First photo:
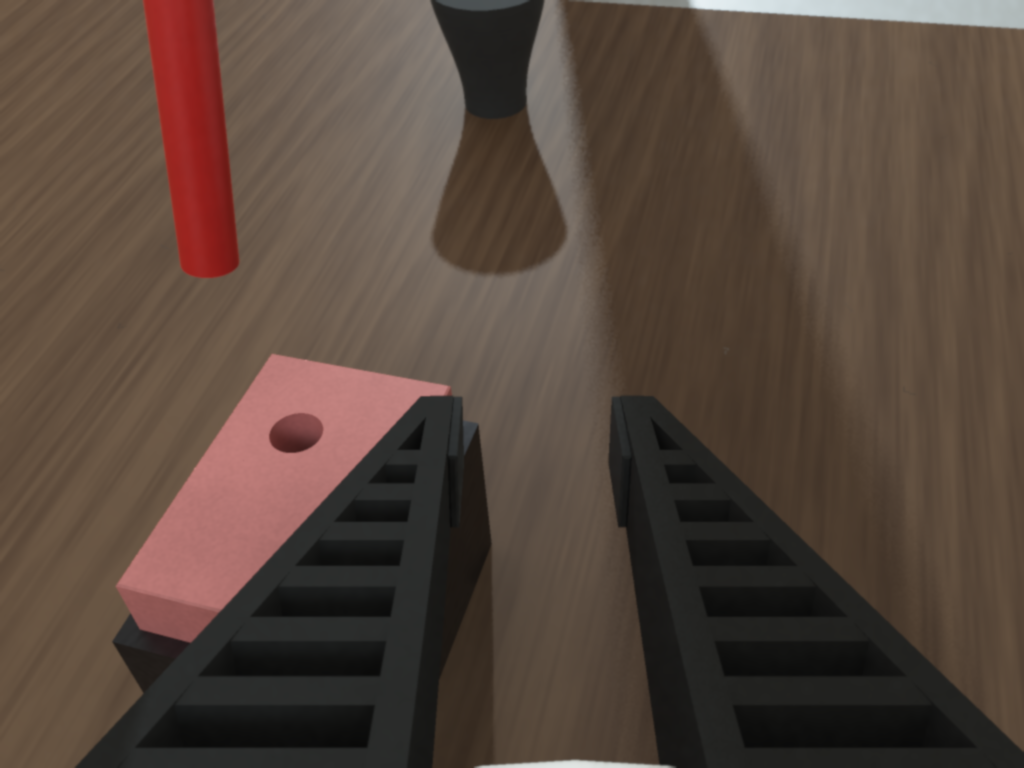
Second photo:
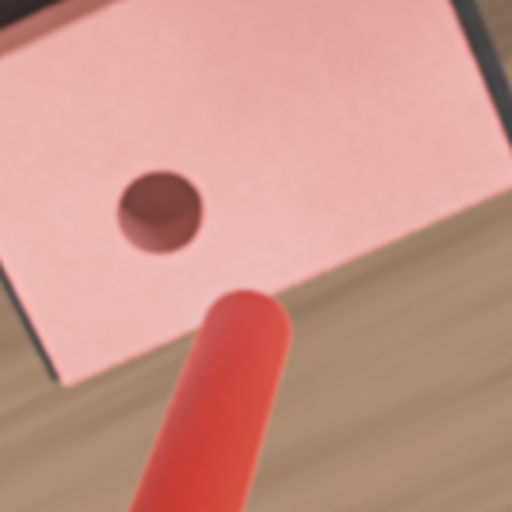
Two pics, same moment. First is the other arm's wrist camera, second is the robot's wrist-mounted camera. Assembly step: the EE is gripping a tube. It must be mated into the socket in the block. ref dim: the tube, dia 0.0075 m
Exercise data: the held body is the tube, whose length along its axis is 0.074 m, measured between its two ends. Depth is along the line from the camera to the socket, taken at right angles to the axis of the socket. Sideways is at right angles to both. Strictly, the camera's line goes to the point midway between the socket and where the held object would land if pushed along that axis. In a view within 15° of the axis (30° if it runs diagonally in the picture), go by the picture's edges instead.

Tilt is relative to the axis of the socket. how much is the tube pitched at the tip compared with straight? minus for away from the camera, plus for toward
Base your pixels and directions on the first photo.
+4°

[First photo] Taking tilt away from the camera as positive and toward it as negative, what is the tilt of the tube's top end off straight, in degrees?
+4°

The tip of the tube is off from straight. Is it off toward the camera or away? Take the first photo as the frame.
toward

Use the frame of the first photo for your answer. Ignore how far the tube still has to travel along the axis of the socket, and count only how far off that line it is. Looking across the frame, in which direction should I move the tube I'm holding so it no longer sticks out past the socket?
To the right.

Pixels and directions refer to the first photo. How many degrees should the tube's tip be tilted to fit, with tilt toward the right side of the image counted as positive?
9°

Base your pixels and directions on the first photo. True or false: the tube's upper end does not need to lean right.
true

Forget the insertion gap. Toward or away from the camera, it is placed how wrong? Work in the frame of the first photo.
Too much toward the camera

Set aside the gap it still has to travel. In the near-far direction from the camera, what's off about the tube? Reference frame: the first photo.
It's too near the camera.
